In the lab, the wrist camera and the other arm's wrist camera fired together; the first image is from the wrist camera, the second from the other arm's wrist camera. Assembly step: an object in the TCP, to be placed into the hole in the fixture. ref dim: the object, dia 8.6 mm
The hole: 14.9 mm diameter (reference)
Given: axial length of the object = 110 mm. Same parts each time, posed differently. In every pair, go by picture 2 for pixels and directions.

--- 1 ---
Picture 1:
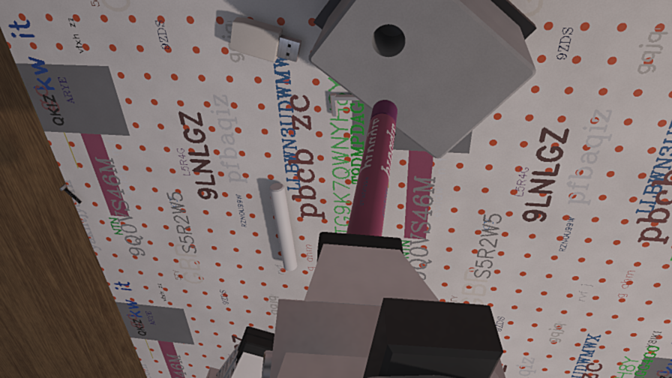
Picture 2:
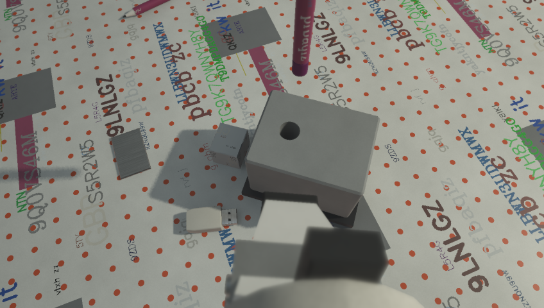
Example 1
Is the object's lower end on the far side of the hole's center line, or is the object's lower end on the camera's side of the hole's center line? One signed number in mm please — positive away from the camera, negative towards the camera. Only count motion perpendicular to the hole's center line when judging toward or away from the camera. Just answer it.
+1

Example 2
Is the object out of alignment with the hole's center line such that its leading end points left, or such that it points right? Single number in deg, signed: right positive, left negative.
0.0

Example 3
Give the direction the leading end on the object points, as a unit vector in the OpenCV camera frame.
[0.01, 0.44, 0.90]

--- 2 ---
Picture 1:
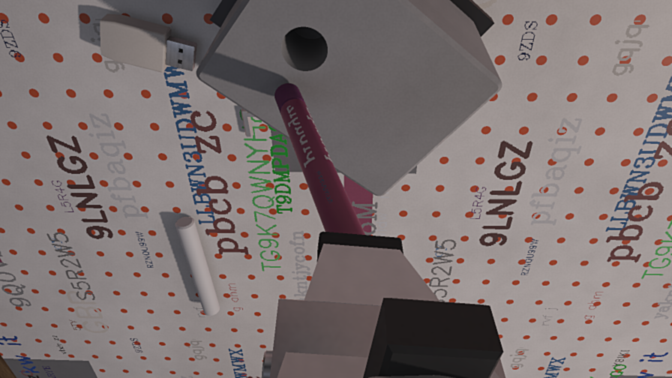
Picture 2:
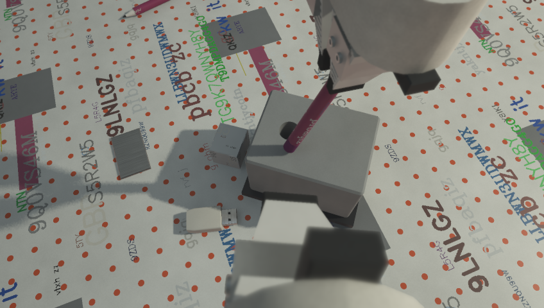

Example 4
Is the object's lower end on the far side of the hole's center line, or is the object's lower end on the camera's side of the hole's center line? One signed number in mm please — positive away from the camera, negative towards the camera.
-15

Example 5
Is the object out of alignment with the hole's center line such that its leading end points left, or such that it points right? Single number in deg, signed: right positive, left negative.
-18.1

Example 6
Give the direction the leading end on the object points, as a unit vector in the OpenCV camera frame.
[-0.31, 0.46, 0.83]
